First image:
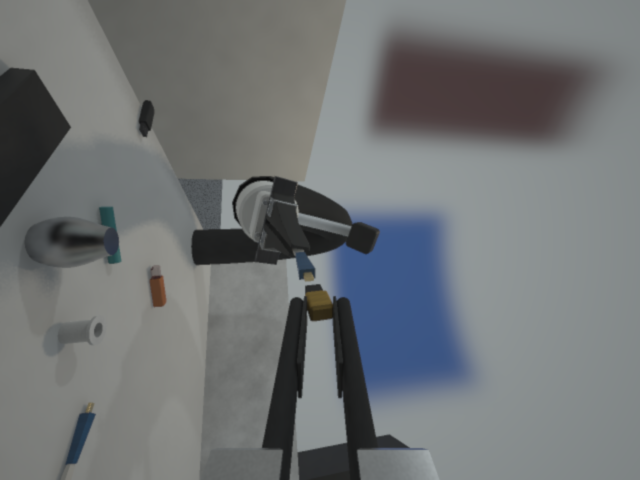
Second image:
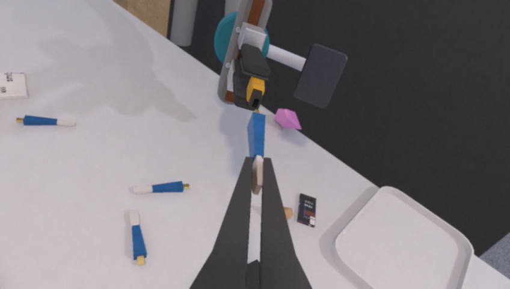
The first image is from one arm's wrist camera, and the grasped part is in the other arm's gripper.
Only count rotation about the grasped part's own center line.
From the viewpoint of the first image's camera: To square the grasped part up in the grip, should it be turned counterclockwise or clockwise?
Clockwise
